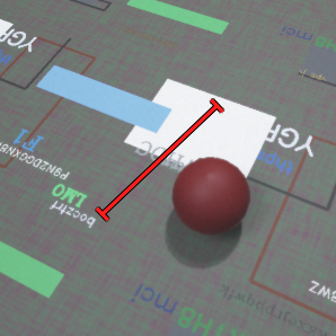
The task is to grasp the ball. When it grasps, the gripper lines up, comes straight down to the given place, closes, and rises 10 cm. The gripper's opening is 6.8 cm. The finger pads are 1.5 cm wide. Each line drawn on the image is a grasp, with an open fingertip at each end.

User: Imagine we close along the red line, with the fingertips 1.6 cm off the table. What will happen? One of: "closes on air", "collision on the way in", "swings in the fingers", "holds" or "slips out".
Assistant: closes on air
